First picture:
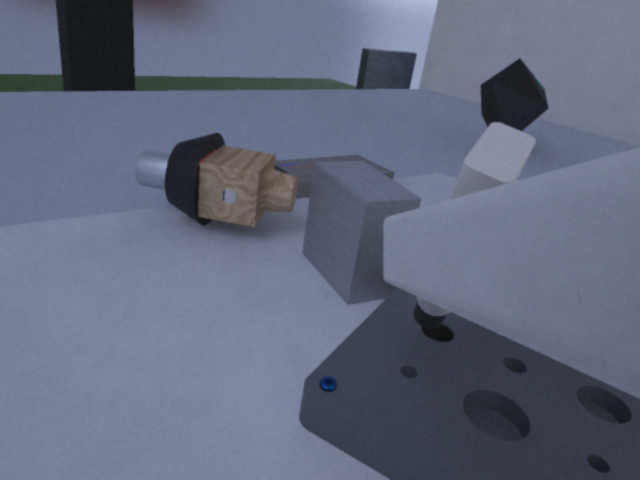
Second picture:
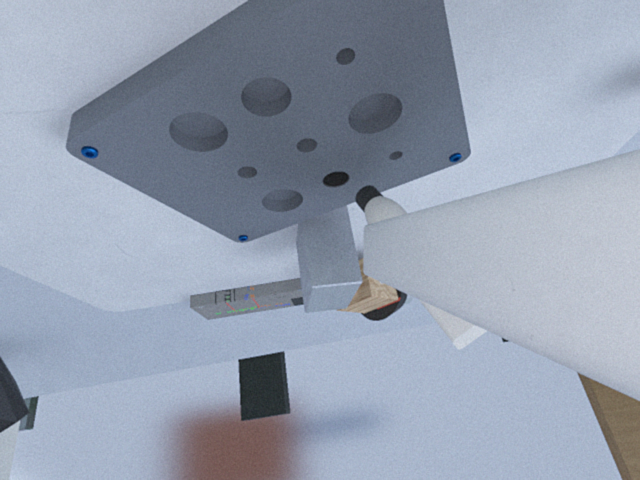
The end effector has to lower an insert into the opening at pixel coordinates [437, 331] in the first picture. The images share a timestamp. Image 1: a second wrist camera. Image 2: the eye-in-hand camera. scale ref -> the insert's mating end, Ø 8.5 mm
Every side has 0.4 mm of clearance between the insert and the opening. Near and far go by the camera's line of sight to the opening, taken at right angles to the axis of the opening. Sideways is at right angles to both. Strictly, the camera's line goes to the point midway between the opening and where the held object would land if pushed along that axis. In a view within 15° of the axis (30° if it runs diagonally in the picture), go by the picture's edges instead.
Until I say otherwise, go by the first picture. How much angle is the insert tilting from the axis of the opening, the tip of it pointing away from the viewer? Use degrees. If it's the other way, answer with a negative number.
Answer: 25

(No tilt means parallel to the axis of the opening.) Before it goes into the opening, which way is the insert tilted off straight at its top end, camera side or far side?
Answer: Camera side

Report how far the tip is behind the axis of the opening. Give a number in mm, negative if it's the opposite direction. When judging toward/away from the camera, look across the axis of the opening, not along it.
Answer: -8.2

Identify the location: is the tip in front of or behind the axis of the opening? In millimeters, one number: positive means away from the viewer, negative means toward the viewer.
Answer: -8.2

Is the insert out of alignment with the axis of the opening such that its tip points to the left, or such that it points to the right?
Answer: Left

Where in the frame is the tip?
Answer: (428,315)

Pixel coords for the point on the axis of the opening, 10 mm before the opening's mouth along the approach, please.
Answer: (446,302)

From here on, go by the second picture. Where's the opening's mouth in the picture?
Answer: (336,179)

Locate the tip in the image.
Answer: (365,195)

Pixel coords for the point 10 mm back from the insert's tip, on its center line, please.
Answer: (380,212)

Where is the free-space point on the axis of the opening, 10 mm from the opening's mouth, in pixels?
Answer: (340,203)

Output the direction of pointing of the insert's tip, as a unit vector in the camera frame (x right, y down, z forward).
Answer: [-0.41, -0.64, 0.66]

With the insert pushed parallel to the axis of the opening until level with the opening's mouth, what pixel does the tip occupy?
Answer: (360,173)

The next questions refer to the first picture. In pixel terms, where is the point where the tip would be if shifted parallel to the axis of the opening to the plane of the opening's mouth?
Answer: (420,342)
